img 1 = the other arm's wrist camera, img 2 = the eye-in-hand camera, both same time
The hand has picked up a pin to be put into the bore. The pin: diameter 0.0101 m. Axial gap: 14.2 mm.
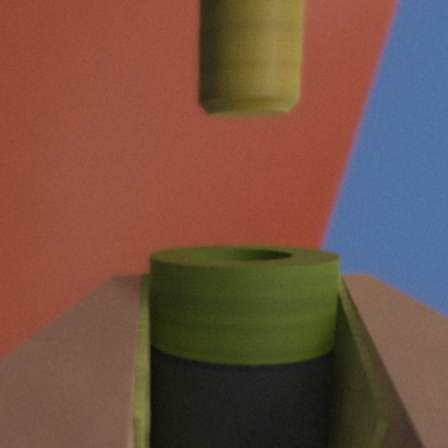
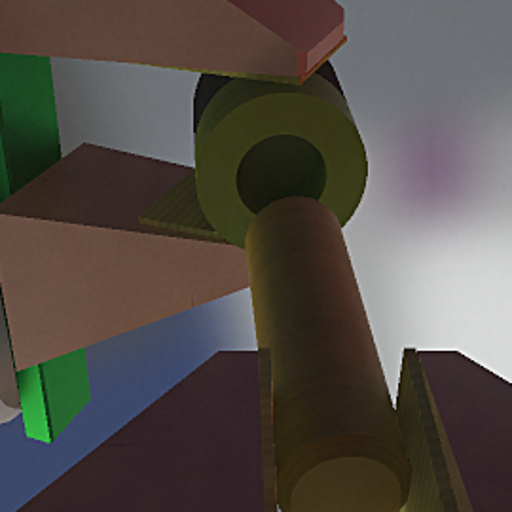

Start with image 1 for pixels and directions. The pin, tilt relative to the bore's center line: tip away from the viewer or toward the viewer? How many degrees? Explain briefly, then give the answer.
If it were straight, the pin would be seen about 95° from end-on
It's seen about 95° from end-on
Its back end leans 95 - 95 = 0°
=> 0 degrees
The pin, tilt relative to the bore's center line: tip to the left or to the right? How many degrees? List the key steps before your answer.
Tip at (247, 114)
10 mm back along its center line: (250, 5)
If it were straight, that would be at (250, 5)
The difference has a component of 0.2 px to the left
At about 10.45 px/mm, that's 0.2 / 10.45 = 0.0 mm
Its back end leans asin(0.0 / 10) = 0° that way
=> 0 degrees
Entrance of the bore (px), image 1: (242, 254)
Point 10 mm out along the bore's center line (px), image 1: (245, 157)
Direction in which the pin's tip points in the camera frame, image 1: [0.02, 0.97, 0.26]
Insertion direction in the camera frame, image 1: [0.01, 0.97, 0.26]
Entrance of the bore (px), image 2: (281, 178)
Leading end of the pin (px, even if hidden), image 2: (292, 236)
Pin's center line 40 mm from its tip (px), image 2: (345, 497)
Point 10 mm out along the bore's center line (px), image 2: (289, 217)
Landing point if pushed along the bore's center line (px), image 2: (280, 179)
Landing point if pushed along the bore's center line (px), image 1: (242, 254)
